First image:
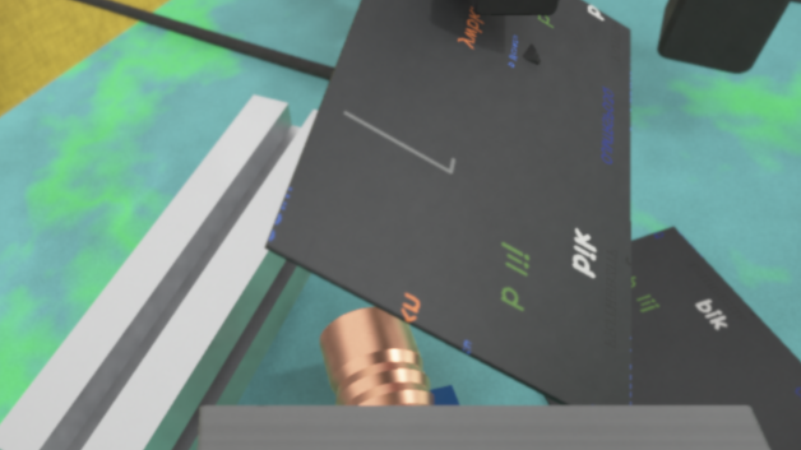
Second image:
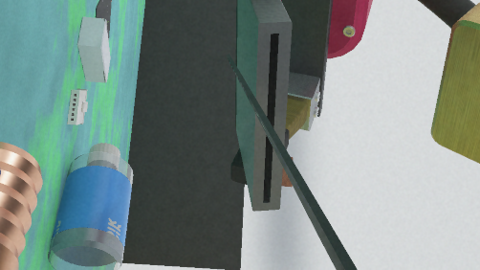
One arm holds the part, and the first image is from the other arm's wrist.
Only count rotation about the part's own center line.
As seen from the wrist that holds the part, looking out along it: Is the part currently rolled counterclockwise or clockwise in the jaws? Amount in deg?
counterclockwise, 27 degrees

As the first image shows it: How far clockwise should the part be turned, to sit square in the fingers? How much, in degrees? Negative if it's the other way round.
-27

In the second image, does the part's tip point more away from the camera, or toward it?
away
